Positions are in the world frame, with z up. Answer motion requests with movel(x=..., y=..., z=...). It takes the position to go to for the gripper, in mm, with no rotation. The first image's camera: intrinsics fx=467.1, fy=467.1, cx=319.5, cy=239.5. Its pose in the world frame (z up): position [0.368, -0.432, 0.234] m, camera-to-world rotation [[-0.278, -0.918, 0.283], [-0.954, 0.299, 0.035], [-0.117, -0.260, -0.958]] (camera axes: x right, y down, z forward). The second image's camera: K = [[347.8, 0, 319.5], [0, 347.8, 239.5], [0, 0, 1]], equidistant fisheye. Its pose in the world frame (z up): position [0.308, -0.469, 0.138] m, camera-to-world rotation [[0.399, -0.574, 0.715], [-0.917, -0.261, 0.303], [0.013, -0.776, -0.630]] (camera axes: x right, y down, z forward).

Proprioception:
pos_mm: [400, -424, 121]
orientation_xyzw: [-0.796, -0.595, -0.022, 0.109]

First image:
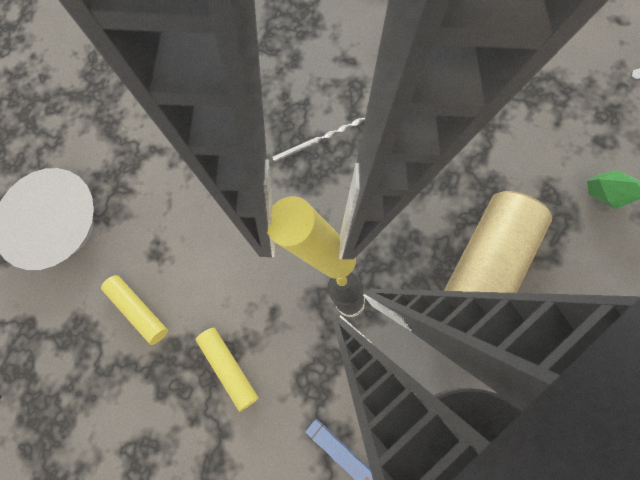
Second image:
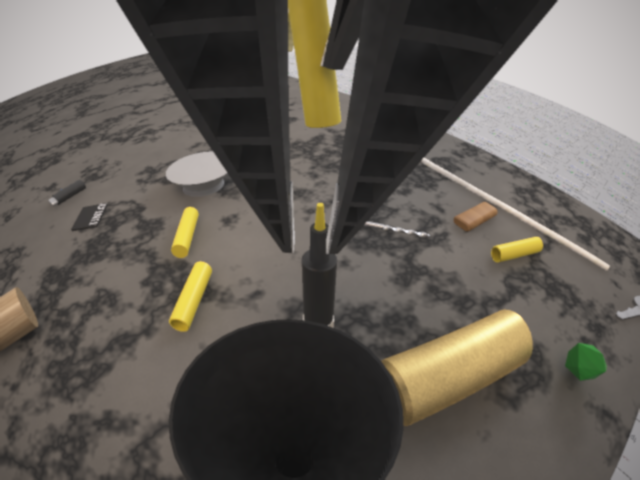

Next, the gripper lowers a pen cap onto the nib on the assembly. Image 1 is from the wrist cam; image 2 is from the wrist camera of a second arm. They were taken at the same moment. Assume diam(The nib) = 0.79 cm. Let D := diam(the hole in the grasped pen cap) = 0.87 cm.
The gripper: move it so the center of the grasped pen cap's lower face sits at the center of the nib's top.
movel(x=402, y=-423, z=90)

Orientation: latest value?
[-0.796, -0.595, -0.022, 0.109]

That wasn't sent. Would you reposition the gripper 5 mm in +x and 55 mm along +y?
movel(x=405, y=-369, z=121)
